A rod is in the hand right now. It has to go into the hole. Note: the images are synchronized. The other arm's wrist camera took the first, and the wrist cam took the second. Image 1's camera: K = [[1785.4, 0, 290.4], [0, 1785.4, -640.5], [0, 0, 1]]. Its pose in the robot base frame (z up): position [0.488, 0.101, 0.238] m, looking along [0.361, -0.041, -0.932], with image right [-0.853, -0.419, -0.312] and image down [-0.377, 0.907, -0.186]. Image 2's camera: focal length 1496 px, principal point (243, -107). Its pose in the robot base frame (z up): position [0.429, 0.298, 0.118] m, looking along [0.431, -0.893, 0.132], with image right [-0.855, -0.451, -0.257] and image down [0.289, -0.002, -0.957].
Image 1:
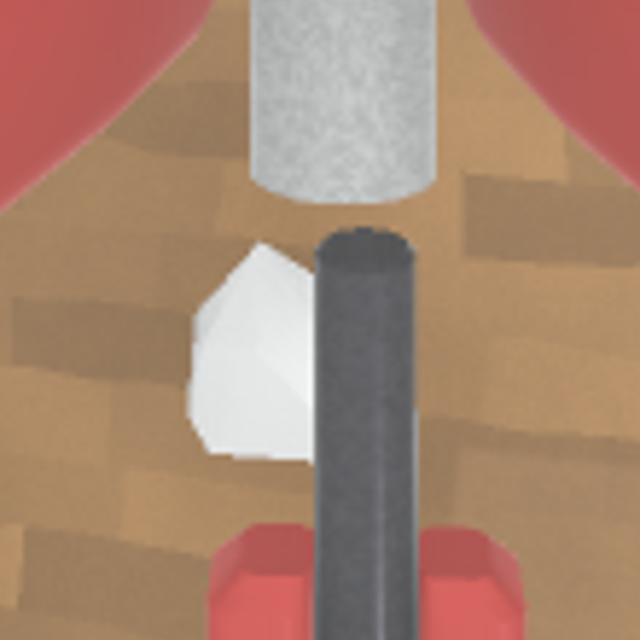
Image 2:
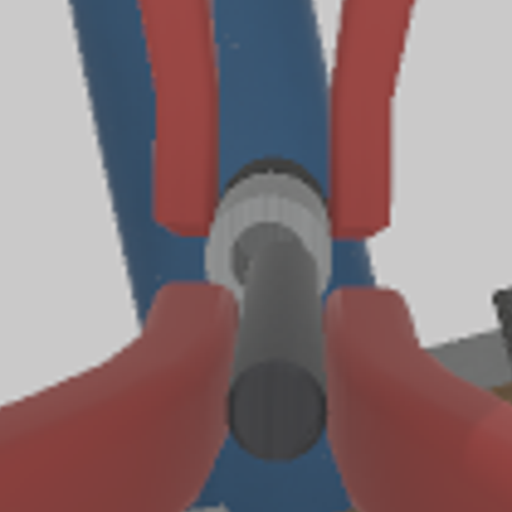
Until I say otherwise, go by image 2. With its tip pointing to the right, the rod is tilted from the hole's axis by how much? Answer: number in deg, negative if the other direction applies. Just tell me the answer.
0
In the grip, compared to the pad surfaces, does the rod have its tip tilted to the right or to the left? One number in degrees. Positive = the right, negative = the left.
0
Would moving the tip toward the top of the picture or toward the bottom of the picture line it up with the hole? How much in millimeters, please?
up, 0.5 mm
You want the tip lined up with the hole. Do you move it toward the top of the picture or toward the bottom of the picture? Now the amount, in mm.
up, 0.5 mm
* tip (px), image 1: (365, 244)
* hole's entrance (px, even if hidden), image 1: (343, 170)
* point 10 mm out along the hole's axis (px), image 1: (343, 309)
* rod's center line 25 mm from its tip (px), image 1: (365, 596)
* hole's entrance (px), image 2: (268, 259)
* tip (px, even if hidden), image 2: (283, 275)
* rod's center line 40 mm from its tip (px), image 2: (277, 384)
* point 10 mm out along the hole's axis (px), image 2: (266, 279)
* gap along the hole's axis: 5.5 mm
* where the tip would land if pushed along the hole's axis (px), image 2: (283, 264)
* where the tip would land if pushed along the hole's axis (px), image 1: (365, 168)
